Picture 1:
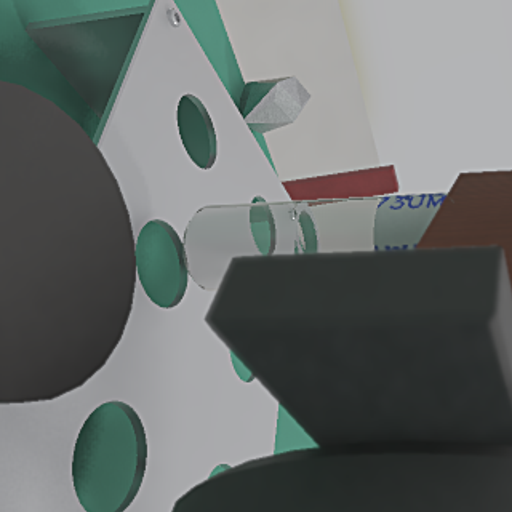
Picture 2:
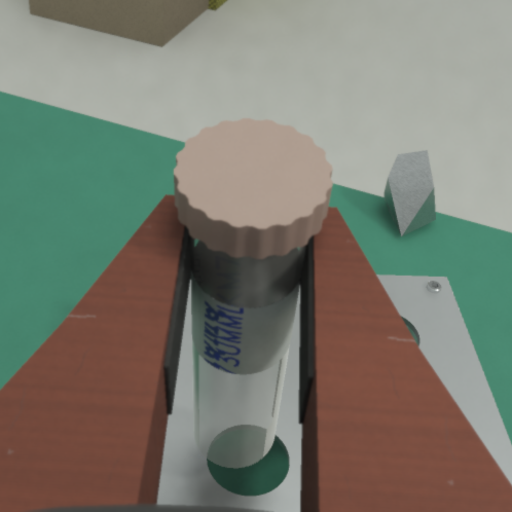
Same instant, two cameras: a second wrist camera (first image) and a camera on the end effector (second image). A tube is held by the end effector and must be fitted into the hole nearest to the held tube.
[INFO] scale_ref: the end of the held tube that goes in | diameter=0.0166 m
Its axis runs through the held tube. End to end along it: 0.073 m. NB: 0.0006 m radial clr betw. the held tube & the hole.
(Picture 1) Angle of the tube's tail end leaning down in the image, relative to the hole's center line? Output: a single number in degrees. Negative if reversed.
6
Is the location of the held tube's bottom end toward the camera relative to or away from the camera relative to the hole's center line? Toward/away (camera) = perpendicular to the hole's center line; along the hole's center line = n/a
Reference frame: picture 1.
toward
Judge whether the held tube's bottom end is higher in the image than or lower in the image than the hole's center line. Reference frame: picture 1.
higher
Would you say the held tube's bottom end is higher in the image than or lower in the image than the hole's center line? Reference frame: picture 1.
higher
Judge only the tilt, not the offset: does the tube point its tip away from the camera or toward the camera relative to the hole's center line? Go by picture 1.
away
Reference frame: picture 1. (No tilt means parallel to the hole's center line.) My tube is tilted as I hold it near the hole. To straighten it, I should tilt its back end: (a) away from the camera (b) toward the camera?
a
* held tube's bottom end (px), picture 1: (208, 248)
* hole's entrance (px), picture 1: (163, 263)
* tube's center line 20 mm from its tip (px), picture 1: (307, 244)
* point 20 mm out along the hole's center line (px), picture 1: (263, 247)
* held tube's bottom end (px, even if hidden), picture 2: (234, 431)
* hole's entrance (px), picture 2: (248, 458)
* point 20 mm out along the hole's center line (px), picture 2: (257, 398)
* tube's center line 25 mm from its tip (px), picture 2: (239, 366)
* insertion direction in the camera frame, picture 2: [-0.10, 0.78, 0.62]
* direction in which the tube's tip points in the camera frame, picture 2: [-0.06, 0.66, 0.75]
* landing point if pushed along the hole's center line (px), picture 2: (230, 463)
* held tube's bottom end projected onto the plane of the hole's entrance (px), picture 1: (151, 257)
